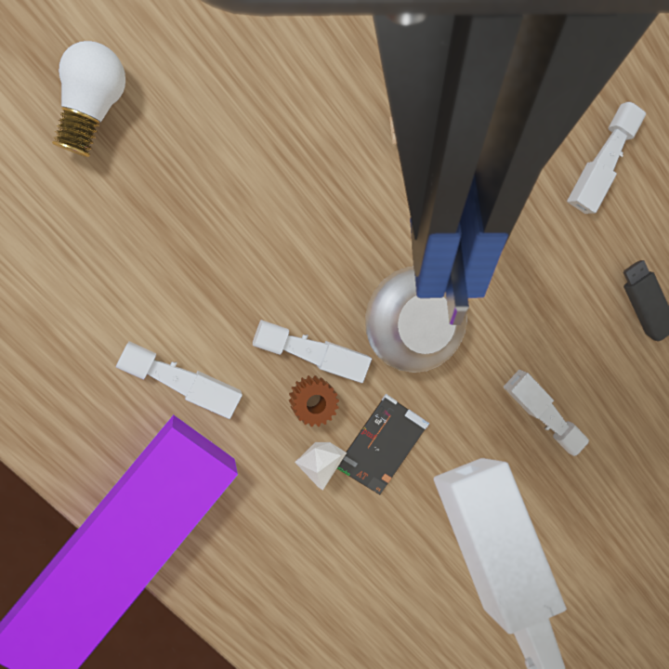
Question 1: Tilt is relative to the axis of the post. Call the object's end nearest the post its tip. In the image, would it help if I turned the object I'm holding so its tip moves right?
Yes

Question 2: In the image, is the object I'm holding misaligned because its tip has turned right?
No

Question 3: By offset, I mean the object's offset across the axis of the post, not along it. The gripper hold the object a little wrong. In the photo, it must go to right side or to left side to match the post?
Right side

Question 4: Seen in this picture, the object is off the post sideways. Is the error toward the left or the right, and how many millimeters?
Toward the left, 1.6 mm

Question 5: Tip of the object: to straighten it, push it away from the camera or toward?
Away

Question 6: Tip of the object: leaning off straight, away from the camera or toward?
Toward
